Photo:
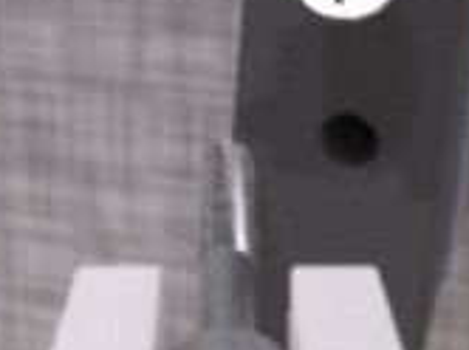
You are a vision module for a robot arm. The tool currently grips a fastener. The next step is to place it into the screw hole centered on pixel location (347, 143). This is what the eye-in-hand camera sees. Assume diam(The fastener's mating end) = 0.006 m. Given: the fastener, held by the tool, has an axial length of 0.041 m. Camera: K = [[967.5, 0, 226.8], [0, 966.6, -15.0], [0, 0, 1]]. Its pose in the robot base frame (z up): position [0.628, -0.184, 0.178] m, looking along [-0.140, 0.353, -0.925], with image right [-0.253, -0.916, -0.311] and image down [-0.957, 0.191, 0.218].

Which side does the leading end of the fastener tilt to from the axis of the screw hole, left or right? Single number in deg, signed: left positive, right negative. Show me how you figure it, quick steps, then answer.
Leading end at (227, 161)
30 mm back along its center line: (227, 339)
If it were straight, that would be at (124, 288)
The difference has a component of 96.7 px right
At about 10.49 px/mm, that's 96.7 / 10.49 = 9.2 mm
Its back end leans asin(9.2 / 30) = 18° that way, so its leading end points left
=> 18

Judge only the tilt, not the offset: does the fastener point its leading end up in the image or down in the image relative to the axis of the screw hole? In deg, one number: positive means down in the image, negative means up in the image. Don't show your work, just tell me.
-8

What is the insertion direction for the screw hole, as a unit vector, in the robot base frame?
[0.00, 0.00, -1.00]

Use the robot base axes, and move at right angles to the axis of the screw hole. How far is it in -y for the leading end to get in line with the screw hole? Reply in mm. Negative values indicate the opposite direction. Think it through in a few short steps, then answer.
Move right ≈ 12.9 mm, along [-0.27, -0.96, 0.00]
Move down in the image ≈ -0.6 mm, along [-0.96, 0.27, 0.00]
y: 12.9 × -0.96 + -0.6 × 0.27 = -12.5 mm
=> 12.5

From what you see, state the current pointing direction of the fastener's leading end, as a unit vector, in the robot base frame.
[0.22, 0.26, -0.94]

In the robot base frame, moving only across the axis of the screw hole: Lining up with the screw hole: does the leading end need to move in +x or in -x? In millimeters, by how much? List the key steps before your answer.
Move right ≈ 12.9 mm, along [-0.27, -0.96, 0.00]
Move down in the image ≈ -0.6 mm, along [-0.96, 0.27, 0.00]
x: 12.9 × -0.27 + -0.6 × -0.96 = -2.9 mm
=> 2.9 mm -x
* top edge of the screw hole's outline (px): (348, 115)
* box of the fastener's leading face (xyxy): [203, 140, 251, 181]
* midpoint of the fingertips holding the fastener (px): (227, 346)
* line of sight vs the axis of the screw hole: 25 deg
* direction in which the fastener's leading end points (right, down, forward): [0.00, -0.37, 0.93]
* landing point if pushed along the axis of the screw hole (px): (247, 135)
